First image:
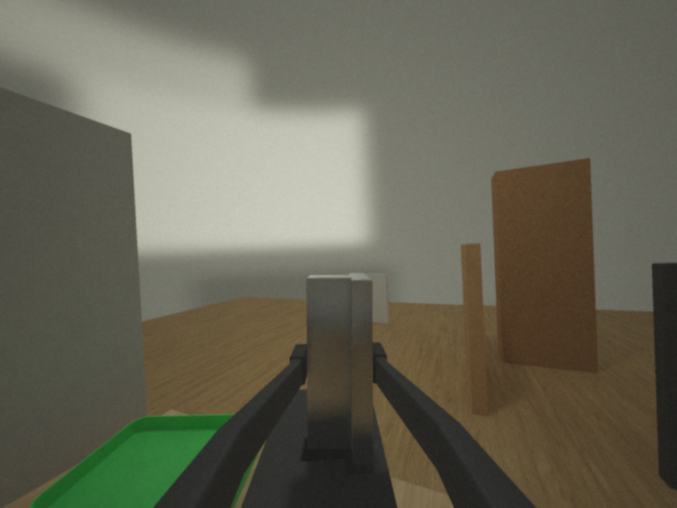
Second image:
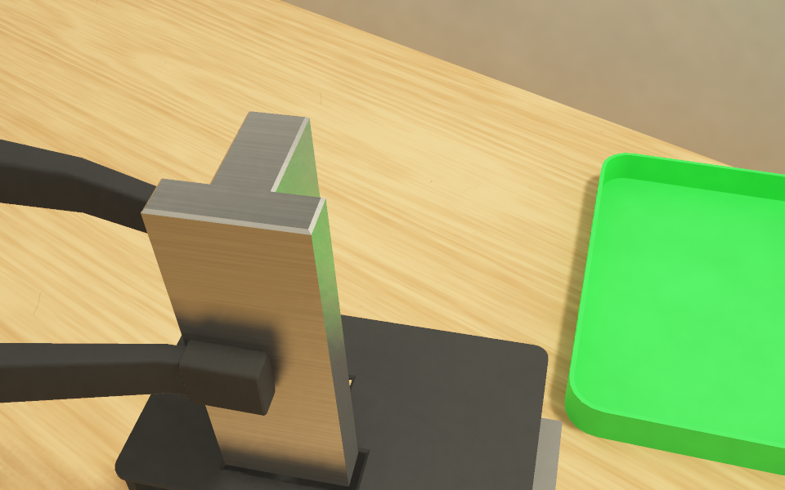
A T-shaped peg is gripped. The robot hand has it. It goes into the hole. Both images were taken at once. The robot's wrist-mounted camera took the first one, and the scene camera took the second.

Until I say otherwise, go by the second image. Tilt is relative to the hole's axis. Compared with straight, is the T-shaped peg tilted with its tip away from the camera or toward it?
It's tilted with its tip away from the camera.

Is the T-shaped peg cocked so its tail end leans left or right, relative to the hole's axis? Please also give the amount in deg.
Left, 2 degrees

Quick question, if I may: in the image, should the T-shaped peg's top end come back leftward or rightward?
It should come back 2° rightward.

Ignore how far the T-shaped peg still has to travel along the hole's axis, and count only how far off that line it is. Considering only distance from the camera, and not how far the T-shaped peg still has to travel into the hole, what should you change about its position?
Move it farther from the camera

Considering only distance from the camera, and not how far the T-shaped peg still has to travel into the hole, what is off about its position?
It is too close to the camera
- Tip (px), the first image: (338, 440)
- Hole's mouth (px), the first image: (335, 447)
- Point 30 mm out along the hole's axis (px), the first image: (333, 402)
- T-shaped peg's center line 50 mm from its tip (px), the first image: (338, 366)
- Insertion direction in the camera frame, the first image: [0.05, 1.00, 0.01]
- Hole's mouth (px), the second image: (307, 423)
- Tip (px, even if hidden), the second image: (304, 422)
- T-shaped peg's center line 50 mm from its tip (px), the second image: (285, 325)
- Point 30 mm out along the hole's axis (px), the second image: (299, 366)
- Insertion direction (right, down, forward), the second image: [0.02, 0.73, 0.69]
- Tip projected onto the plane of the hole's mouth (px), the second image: (305, 429)
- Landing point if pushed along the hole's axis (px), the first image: (339, 446)

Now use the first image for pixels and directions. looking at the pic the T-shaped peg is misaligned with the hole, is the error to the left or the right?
to the right
